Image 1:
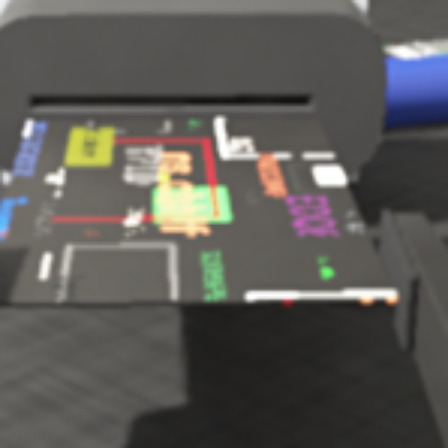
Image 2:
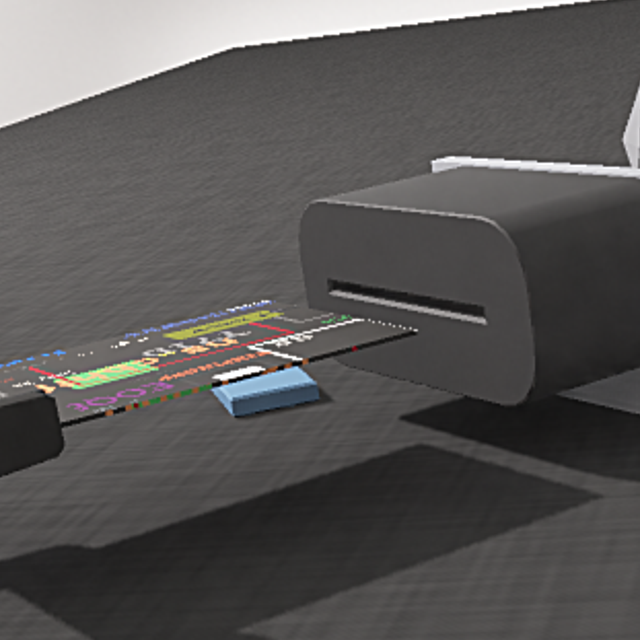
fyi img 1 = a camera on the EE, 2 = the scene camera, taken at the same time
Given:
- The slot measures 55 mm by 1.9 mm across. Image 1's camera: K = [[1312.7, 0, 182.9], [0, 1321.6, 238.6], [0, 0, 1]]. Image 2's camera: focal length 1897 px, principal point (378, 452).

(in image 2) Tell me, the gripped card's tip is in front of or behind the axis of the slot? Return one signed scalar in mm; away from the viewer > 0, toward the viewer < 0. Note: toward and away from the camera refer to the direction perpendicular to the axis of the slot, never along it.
0
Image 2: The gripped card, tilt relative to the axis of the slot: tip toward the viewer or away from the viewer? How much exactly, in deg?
away, 1°
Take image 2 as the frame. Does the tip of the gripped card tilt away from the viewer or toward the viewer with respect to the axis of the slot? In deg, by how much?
away, 1°
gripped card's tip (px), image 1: (173, 122)
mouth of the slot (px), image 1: (171, 103)
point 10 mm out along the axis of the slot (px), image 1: (172, 117)
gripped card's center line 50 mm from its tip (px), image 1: (178, 209)
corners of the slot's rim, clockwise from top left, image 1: (35, 99), (308, 97), (308, 107), (35, 108)
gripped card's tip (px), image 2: (338, 316)
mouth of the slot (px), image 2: (401, 299)
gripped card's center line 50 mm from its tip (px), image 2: (95, 377)
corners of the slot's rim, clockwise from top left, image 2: (330, 282), (480, 309), (482, 319), (331, 291)
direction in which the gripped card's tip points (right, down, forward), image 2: [0.84, -0.25, 0.49]
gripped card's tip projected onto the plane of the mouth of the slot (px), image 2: (402, 299)
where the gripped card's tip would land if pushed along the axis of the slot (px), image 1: (173, 102)
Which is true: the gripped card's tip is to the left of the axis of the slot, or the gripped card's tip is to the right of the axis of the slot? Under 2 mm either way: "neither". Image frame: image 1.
neither
